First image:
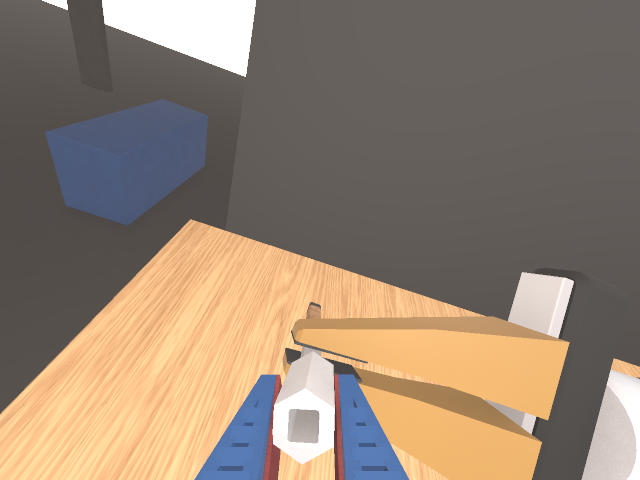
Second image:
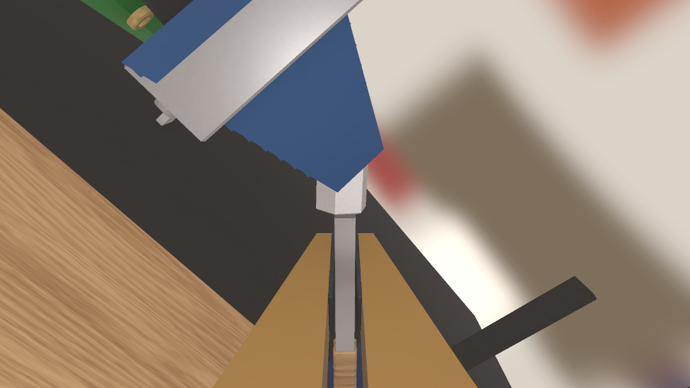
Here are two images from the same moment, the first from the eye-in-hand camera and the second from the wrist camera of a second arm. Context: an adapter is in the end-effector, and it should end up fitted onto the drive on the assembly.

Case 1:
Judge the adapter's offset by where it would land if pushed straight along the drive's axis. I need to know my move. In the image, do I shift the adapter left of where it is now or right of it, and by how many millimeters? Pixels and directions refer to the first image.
Left of it, 1.0 mm

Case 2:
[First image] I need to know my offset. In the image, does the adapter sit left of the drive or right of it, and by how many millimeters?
Right of it, 1.0 mm

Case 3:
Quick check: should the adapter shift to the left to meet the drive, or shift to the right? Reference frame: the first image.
It should shift to the left.

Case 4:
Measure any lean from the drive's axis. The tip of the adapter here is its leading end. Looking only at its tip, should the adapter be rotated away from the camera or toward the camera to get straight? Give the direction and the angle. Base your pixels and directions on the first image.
Toward the camera, 3°

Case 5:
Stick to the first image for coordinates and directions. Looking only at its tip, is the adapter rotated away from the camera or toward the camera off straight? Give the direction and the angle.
Away from the camera, 3°

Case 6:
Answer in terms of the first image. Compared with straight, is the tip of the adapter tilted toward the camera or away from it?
The tip is tilted 3° away from the camera.

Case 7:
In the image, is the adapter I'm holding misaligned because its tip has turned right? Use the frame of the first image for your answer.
Yes

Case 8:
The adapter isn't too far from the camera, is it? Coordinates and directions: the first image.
Yes, it is.

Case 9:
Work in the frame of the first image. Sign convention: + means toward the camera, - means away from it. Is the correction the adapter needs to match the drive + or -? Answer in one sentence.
The correction is +.

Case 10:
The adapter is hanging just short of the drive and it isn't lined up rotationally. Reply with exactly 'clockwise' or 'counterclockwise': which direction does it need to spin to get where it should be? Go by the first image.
clockwise
